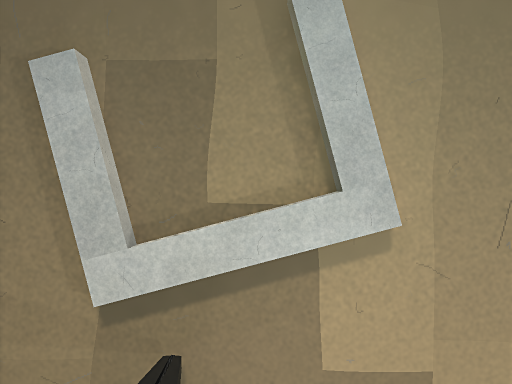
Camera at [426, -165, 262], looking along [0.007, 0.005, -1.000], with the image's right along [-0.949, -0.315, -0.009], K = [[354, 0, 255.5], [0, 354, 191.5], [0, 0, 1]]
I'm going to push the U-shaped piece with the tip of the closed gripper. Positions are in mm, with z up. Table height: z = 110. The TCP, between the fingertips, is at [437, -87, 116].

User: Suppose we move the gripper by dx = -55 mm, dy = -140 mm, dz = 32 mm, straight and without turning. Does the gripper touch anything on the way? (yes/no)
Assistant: no
